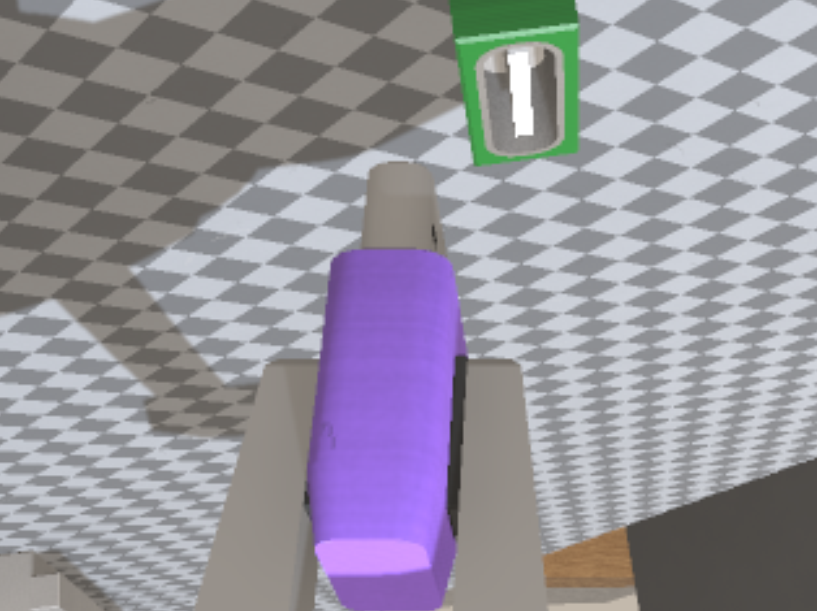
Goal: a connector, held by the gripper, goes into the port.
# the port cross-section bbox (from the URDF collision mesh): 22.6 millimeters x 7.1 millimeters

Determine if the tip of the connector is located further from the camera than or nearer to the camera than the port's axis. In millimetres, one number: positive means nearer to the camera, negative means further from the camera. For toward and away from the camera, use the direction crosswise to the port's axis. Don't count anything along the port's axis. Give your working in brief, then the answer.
Tip at [410, 221], port at [522, 103]
Gap along the axis ≈ 9.9 mm
Pushed straight in, it lands at [400, 135]
Its miss has a component of 16.6 px further from the camera
Scale that way ≈ 4.51 px/mm
Offset = 16.6 / 4.51 = 3.7 mm
Answer: -3.7
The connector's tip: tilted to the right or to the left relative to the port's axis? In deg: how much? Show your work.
Tip at [410, 221]
30 mm back along its center line: [387, 500]
If it were straight, that would be at [444, 511]
The difference has a component of 51.7 px to the left
At about 10.95 px/mm, that's 51.7 / 10.95 = 4.7 mm
Its rear end leans asin(4.7 / 30) = 9° that way, so its tip points to the right
Answer: 9° right
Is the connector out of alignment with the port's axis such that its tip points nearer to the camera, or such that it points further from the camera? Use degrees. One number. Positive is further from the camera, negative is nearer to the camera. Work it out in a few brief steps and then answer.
If it were straight, the connector would be seen about 66° from end-on
It's seen about 58° from end-on
Its rear end leans 66 - 58 = 8° nearer to the camera, so its tip points further from the camera
Answer: +8
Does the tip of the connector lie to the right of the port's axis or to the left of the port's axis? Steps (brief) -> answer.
Tip at [410, 221], port at [522, 103]
Gap along the axis ≈ 9.9 mm
Pushed straight in, it lands at [400, 135]
Its miss has a component of 125.2 px to the left
Scale that way ≈ 9.69 px/mm
Offset = 125.2 / 9.69 = 12.9 mm
Answer: left
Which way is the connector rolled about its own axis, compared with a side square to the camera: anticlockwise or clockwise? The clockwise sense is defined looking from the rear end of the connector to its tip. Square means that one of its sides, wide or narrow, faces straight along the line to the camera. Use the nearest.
anticlockwise
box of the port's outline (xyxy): [484, 46, 557, 152]
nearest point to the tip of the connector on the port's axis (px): [535, 189]
